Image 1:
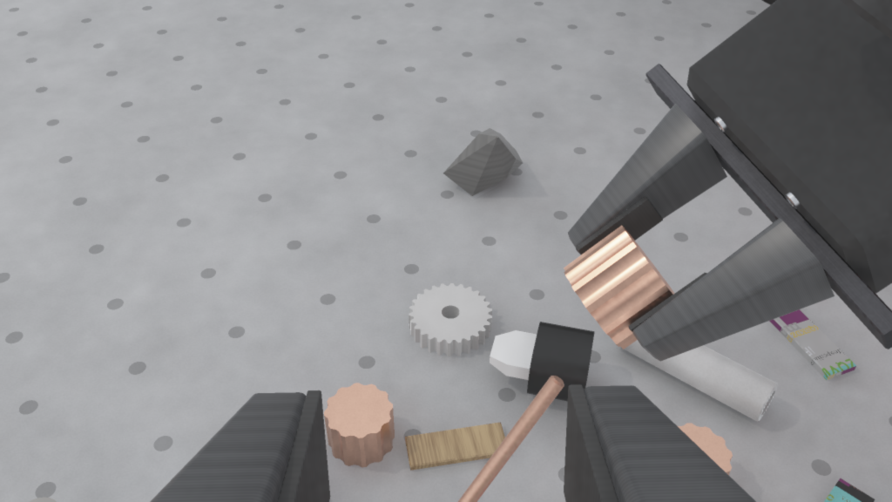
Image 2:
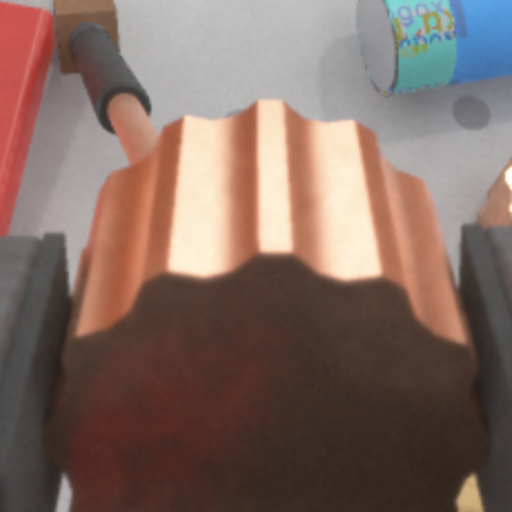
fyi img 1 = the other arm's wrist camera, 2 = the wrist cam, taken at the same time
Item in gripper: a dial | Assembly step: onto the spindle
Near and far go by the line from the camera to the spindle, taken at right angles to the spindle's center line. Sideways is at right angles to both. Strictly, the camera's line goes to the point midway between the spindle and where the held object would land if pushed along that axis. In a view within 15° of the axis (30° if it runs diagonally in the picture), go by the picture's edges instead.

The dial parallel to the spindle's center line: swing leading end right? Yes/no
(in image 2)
no
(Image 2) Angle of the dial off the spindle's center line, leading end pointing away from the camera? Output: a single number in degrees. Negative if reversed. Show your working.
Leading end at (263, 264)
20 mm back along its center line: (267, 418)
If it were straight, that would be at (320, 348)
The difference has a component of 37.1 px farther from the camera
At about 12.96 px/mm, that's 37.1 / 12.96 = 2.9 mm
Its rear end leans asin(2.9 / 20) = 8° that way, so its leading end points closer to the camera
Answer: -8
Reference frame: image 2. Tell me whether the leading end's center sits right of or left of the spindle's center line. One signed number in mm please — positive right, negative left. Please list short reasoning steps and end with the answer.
Leading end at (263, 264), spindle at (178, 214)
Gap along the axis ≈ 26.1 mm
Pushed straight on, it lands at (214, 191)
Its miss has a component of 42.7 px right
Scale that way ≈ 9.4 px/mm
Offset = 42.7 / 9.4 = 4.5 mm
Answer: 4.5
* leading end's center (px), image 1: (593, 308)
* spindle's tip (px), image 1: (558, 379)
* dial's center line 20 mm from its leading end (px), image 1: (645, 270)
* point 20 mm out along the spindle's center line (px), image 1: (594, 331)
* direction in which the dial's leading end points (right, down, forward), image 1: [-0.77, 0.60, 0.21]
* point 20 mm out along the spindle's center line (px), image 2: (208, 272)
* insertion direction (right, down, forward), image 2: [-0.20, -0.11, 0.97]
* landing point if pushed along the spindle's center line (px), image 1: (547, 370)
